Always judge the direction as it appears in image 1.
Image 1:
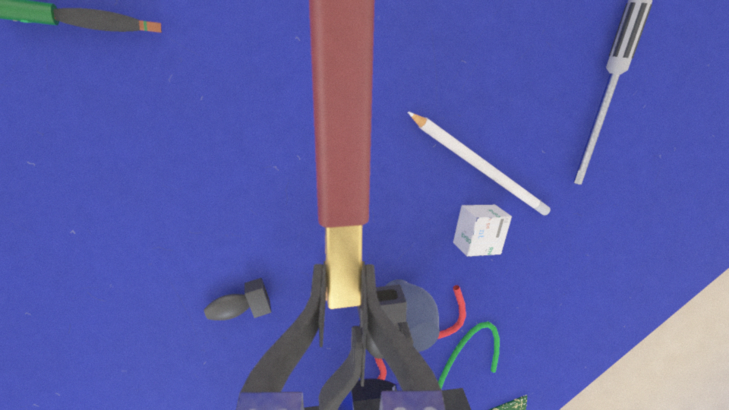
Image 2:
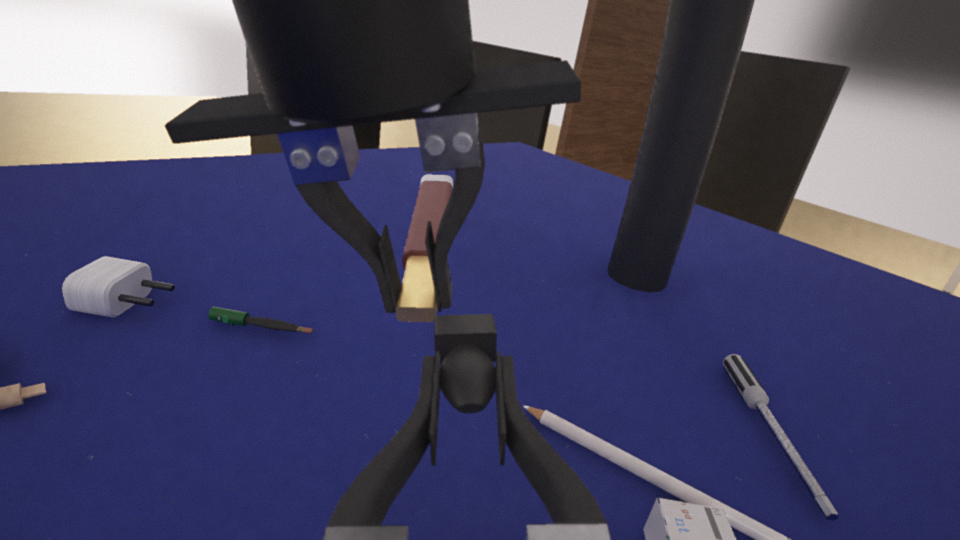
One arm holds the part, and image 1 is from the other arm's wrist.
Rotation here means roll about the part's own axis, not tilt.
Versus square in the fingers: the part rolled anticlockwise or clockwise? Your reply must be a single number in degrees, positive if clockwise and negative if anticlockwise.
0
